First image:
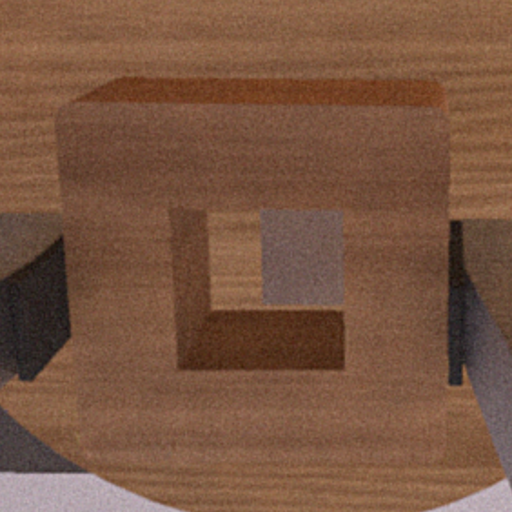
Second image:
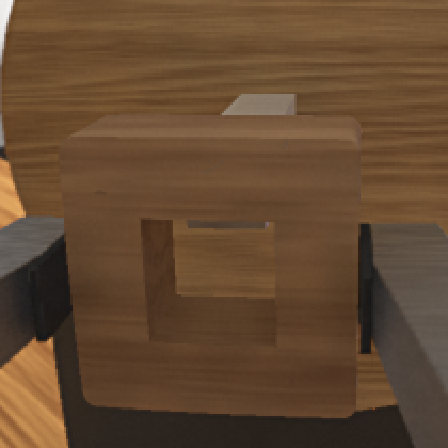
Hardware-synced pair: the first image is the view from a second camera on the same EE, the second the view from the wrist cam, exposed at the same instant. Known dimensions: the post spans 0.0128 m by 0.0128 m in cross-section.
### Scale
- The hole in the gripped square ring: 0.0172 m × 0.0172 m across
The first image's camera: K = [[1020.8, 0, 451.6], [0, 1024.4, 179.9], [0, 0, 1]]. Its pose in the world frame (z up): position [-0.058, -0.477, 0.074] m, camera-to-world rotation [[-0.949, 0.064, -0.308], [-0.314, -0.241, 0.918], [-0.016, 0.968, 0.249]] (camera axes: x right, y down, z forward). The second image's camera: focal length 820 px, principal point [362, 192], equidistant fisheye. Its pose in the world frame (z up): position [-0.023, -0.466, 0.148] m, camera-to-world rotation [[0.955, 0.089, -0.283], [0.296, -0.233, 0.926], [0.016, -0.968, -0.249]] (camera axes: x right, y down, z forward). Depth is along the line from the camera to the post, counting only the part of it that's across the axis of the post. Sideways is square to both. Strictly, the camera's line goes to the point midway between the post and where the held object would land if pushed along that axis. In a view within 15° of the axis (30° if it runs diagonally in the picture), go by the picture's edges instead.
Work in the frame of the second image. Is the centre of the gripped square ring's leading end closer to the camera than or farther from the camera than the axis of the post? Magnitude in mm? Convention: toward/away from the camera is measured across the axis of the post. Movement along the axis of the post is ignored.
Farther, 3.8 mm

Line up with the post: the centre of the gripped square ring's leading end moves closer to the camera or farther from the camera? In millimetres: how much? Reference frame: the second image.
Closer, 3.8 mm

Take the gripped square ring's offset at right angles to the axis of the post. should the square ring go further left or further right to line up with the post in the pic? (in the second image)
further left

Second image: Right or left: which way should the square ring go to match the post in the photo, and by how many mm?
Left, 4.4 mm
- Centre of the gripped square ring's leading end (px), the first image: [282, 240]
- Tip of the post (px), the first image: [311, 257]
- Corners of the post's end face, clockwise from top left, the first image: [259, 209], [360, 210], [361, 305], [262, 304]
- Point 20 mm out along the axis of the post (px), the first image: [288, 317]
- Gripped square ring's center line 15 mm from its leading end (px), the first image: [262, 284]
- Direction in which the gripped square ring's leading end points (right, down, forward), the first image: [-0.02, -0.24, 0.97]
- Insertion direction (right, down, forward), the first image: [-0.01, -0.25, 0.97]
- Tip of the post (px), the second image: [225, 190]
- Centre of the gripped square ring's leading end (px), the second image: [229, 242]
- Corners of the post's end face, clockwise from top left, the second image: [184, 150], [264, 150], [265, 229], [187, 228]
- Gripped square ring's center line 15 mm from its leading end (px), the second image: [211, 278]
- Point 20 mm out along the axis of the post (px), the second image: [202, 227]
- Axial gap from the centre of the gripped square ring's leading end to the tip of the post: 9.9 mm
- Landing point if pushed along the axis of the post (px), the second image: [238, 223]
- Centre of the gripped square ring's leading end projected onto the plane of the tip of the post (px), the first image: [294, 216]
